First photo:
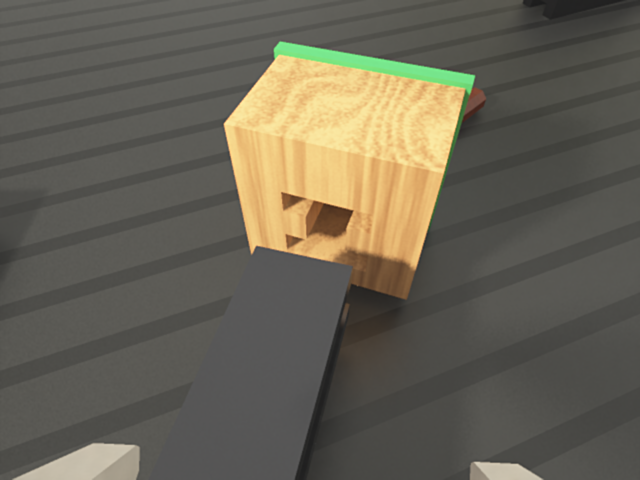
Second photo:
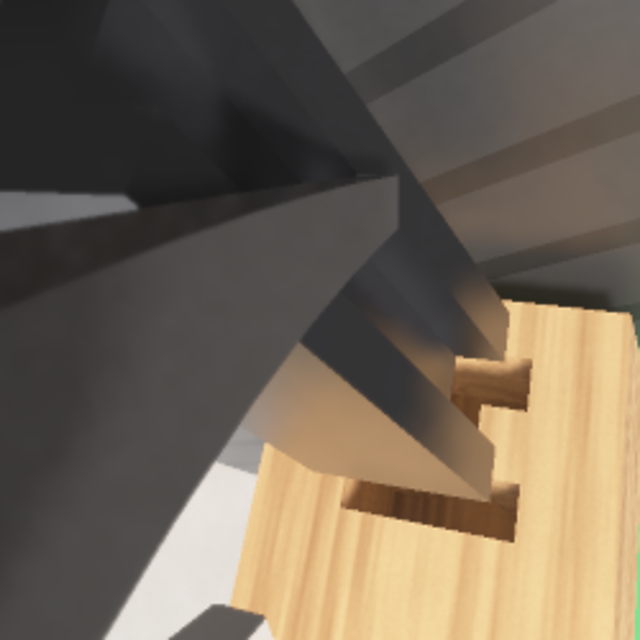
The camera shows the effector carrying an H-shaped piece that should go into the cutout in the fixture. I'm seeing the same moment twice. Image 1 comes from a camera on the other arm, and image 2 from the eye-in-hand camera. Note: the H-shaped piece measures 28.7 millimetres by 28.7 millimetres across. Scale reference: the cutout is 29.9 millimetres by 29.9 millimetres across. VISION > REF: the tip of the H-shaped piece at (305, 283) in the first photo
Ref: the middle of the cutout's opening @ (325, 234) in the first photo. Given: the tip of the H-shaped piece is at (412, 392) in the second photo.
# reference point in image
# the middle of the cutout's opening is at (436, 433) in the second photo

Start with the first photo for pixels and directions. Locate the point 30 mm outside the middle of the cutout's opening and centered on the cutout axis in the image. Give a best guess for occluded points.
(292, 308)

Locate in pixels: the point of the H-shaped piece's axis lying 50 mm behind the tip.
(246, 452)

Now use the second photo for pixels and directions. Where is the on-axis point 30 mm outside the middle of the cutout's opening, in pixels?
(393, 383)

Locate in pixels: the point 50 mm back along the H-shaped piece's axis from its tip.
(289, 277)

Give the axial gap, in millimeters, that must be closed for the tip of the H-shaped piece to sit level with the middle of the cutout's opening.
19.4 mm

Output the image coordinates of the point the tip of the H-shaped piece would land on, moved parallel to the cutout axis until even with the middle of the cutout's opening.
(438, 423)

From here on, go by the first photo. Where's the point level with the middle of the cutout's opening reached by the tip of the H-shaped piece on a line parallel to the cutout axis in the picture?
(325, 237)

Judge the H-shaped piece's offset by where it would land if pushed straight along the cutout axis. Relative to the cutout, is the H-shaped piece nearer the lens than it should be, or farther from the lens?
Farther

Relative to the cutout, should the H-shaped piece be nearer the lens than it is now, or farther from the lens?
Nearer

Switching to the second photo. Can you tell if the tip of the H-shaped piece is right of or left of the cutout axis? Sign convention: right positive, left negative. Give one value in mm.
+0.4
